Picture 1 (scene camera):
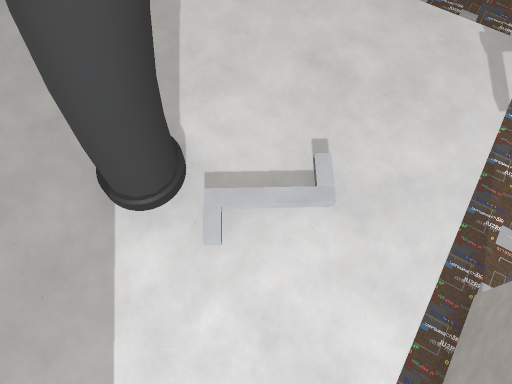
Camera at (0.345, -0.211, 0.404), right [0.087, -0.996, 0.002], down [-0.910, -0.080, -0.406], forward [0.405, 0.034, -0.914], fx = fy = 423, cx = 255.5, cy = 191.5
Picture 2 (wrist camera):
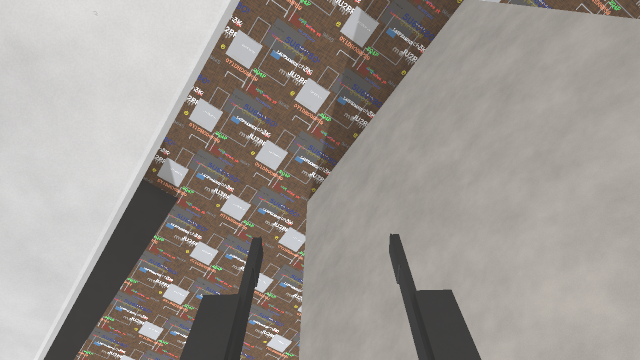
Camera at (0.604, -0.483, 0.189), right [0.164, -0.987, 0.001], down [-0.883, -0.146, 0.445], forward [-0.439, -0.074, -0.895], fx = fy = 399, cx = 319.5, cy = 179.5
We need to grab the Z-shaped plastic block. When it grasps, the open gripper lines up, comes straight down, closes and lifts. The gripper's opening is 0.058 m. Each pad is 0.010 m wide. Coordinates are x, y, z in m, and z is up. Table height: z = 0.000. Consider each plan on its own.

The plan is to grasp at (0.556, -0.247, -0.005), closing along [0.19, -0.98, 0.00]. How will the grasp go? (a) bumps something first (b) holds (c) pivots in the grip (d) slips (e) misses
a

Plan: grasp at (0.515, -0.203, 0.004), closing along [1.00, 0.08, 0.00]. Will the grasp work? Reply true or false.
true

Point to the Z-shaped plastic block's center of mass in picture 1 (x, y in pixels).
(269, 197)

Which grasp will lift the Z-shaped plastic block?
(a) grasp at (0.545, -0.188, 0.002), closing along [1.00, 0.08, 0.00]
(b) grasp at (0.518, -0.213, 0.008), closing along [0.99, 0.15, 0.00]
(b)

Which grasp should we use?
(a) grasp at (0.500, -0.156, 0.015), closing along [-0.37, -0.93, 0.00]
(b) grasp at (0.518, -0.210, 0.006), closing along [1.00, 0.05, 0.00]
(b)
